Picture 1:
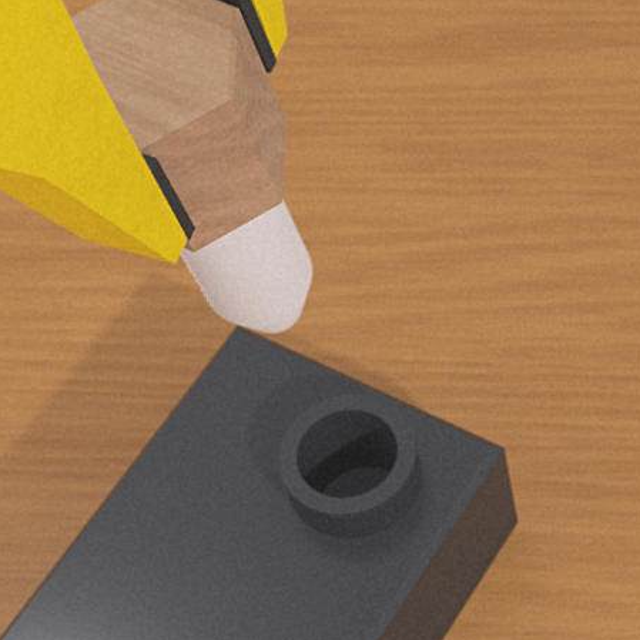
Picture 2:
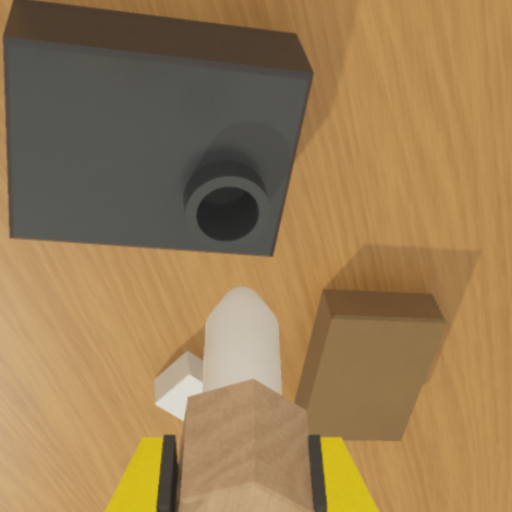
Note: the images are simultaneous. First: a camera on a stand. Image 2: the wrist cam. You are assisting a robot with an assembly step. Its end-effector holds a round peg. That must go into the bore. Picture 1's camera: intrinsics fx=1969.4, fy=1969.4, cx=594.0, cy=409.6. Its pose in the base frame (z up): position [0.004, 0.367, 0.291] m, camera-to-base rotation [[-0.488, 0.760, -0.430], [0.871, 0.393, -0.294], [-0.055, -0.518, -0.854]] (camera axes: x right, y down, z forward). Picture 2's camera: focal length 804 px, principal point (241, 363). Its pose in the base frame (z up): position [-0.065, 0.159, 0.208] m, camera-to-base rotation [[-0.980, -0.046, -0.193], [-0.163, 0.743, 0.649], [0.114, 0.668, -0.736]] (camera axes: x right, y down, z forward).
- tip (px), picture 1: (274, 308)
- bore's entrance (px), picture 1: (346, 453)
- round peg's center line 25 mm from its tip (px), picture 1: (221, 207)
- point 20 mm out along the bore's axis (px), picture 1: (322, 379)
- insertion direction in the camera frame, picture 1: [0.05, 0.52, 0.85]
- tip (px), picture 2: (241, 301)
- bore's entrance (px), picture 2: (227, 214)
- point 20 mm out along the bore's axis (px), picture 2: (237, 264)
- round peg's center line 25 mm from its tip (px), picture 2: (241, 390)
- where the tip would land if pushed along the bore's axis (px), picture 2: (223, 203)
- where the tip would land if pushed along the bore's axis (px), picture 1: (324, 452)
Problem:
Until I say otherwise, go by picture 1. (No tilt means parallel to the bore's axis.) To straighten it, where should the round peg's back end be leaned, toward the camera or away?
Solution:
It should be leaned away from the camera.
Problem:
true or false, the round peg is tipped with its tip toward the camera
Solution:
false
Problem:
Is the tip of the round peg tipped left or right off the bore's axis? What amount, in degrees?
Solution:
4° right
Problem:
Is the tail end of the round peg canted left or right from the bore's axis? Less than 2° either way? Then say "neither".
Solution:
left
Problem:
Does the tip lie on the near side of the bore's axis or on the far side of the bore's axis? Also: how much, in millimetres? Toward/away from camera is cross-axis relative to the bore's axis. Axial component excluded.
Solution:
1 mm to the far side
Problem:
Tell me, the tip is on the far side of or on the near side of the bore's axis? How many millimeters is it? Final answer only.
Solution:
1 mm to the far side
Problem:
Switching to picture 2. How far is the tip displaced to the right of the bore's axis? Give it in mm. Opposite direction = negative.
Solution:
0
